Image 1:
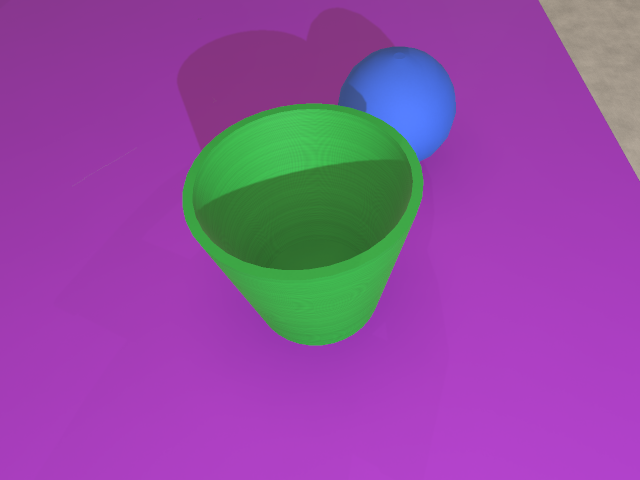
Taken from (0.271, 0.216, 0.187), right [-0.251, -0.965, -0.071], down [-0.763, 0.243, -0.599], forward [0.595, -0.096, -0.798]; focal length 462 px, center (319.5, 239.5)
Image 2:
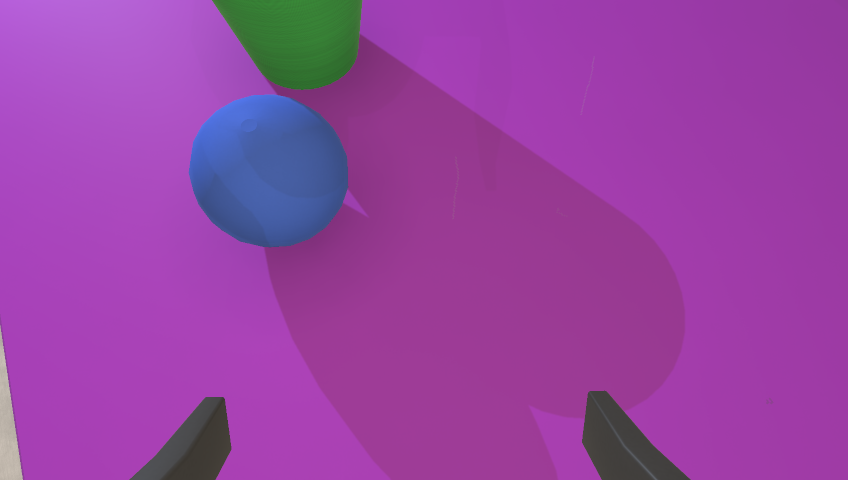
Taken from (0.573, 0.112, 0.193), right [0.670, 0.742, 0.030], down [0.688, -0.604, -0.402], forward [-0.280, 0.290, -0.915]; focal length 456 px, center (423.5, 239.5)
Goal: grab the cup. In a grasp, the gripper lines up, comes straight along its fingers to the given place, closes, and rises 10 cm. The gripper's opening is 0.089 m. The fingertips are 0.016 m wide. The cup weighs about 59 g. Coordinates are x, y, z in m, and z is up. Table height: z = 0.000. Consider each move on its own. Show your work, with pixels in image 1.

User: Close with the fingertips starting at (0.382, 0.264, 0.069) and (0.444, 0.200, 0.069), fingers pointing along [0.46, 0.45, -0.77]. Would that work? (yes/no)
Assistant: Open fingertips: (125, 231) and (275, 87)
Their height above the table: 0.069 m
Way in: clear.
The fingers overlap it by 0.012 m from their tips.
They meet a corner or a slope.
That's too steep for friction to hold.
Answer: no

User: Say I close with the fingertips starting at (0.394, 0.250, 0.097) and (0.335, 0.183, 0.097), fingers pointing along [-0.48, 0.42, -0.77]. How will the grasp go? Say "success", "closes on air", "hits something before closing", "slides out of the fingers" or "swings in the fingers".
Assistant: Open fingertips: (133, 139) and (410, 228)
Their height above the table: 0.097 m
Way in: clear.
Between the pads: nothing. They close 0.024 m short of it.
Answer: closes on air
